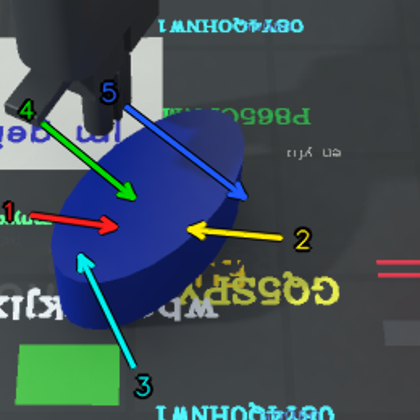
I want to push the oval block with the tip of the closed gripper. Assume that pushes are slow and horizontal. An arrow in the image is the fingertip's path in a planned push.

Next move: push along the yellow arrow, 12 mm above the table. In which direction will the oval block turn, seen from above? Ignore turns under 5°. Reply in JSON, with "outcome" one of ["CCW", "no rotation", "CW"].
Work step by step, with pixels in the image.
The push goes from (280, 237) to (190, 229).
In the image, it goes mostly left.
The center of mass is at (150, 218). Projected to the push's height, it's at (150, 225).
The push's line passes through the center of mass.
Pushing left, through the center of mass, slides it with almost no turn.
Answer: {"outcome": "no rotation"}
